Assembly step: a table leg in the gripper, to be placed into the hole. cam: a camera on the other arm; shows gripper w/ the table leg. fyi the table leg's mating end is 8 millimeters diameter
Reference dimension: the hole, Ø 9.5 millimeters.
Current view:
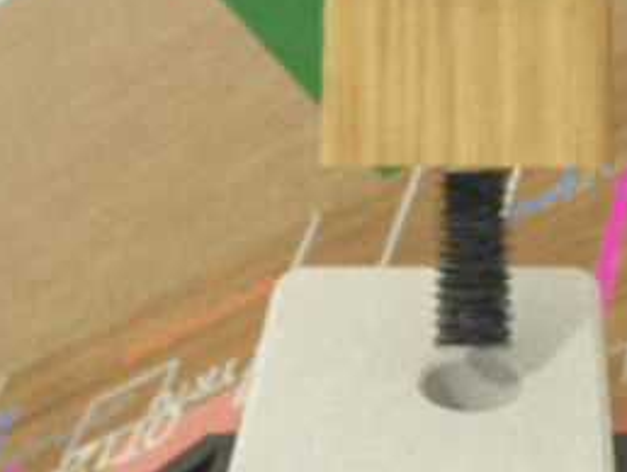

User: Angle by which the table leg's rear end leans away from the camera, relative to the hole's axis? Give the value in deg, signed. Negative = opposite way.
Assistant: 25.5
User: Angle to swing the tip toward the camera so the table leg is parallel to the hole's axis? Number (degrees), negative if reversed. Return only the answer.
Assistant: -25.5
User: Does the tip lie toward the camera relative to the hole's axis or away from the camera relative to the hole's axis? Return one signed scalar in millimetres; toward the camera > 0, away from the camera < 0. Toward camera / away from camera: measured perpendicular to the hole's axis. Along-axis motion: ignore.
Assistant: 0
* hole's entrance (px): (472, 380)
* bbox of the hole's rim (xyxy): [422, 353, 523, 408]
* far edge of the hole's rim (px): (472, 353)
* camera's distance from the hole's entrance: 16.9 cm
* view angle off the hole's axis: 57.3°
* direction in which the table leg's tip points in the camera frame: [0.00, 1.00, -0.02]
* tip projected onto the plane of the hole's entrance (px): (473, 380)
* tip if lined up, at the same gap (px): (472, 347)
